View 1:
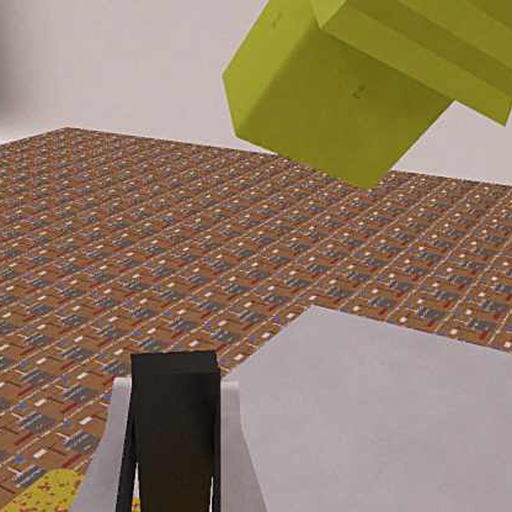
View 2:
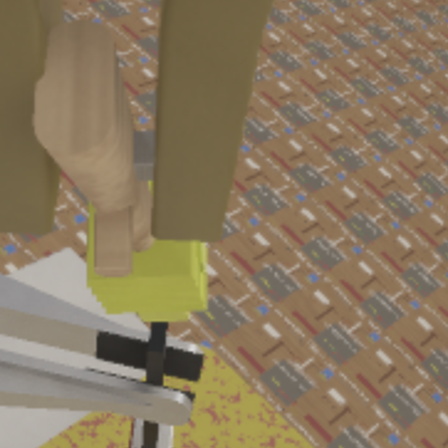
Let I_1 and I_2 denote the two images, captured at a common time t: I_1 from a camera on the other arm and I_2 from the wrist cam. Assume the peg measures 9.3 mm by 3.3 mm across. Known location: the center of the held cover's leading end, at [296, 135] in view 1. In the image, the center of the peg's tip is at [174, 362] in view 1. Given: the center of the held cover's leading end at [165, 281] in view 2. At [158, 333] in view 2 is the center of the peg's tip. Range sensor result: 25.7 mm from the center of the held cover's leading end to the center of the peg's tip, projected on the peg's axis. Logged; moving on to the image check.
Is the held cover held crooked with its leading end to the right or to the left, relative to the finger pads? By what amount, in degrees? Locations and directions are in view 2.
right, 10°

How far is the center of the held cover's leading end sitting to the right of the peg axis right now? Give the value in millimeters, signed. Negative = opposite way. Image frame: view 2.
0.7

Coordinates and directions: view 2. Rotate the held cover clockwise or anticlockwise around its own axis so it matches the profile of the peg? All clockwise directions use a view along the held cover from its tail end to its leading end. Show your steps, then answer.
Across its leading end, its midline runs from [142, 282] to [189, 280]
Matched to the peg, that would run from [142, 281] to [189, 282]
So it's rolled about 4° anticlockwise
Final answer: clockwise

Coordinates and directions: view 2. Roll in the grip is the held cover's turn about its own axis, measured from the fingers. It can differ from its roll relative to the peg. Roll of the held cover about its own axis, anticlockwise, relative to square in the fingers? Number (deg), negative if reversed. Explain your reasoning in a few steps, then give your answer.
Across its leading end, its midline runs from [142, 282] to [189, 280]
Square in the fingers, that would run from [142, 281] to [189, 281]
So it's rolled about 2° anticlockwise
Final answer: 2

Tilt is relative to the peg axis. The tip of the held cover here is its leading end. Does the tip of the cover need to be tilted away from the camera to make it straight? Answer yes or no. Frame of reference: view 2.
no

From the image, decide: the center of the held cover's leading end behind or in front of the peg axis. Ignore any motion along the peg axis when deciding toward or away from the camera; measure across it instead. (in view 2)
in front

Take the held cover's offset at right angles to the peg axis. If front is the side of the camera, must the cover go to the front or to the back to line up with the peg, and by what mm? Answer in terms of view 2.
To the back, 10.5 mm.
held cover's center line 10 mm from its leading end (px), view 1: [374, 35]
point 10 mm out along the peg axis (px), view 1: [174, 292]
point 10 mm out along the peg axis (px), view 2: [160, 299]
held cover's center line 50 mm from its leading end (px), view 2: [109, 158]
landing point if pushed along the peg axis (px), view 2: [158, 375]
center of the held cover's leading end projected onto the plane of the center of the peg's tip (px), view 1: [267, 350]

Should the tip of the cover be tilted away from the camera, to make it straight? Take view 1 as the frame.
No

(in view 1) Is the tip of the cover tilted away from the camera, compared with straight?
Yes

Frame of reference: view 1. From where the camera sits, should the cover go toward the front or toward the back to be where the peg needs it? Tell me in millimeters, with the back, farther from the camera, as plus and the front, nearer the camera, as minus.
-2.8 mm

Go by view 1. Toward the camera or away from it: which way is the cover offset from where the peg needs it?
Away
